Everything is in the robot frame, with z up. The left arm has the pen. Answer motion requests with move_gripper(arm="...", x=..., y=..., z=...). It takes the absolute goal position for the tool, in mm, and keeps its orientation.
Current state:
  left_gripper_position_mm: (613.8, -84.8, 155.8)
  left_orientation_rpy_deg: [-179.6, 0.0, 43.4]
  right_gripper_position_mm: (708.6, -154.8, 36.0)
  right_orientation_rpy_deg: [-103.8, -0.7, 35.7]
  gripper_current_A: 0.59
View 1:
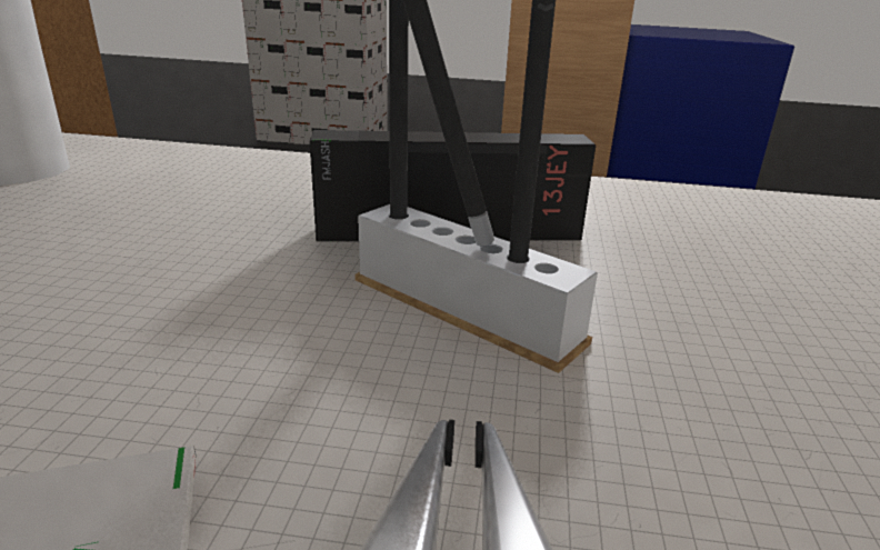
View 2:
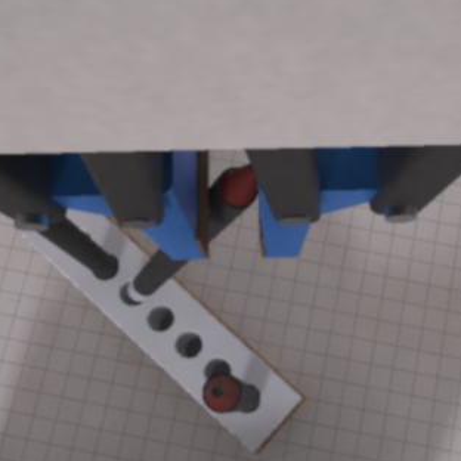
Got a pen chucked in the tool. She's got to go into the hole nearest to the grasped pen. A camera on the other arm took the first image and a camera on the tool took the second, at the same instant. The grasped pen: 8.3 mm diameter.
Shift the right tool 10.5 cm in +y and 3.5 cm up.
move_gripper(arm="right", x=708.6, y=-49.8, z=71.0)

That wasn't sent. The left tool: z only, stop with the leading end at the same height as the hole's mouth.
move_gripper(arm="left", x=613.8, y=-84.8, z=153.1)
